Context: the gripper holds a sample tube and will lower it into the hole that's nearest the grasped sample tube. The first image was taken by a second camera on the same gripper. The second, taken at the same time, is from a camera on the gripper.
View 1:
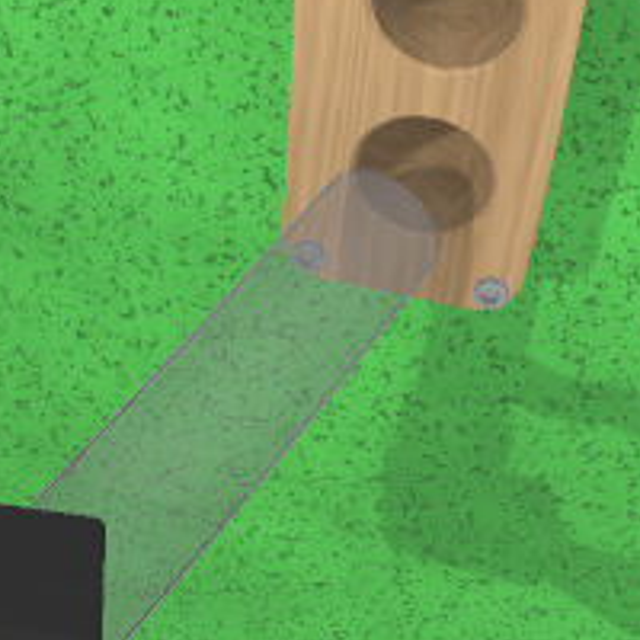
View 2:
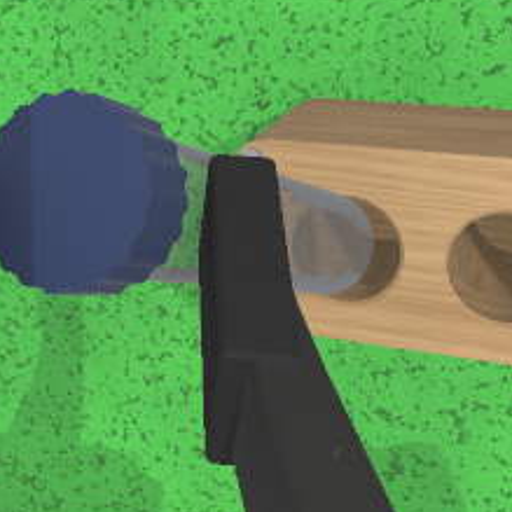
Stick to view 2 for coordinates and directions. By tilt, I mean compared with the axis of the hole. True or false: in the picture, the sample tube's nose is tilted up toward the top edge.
False
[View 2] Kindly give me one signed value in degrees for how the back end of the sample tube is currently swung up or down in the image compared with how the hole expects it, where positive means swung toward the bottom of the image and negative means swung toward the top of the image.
-20°
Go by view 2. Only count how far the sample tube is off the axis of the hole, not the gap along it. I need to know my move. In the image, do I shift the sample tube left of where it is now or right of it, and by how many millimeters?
Right of it, 2.4 mm
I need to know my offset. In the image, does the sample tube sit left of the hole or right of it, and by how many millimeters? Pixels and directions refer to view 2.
Left of it, 2.4 mm
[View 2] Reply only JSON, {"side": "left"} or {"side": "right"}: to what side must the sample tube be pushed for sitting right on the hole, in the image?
{"side": "right"}
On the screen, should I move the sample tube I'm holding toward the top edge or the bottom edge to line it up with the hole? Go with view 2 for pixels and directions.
bottom
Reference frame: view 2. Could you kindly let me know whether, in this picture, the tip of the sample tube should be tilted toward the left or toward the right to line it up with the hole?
The tip should be tilted toward the left.
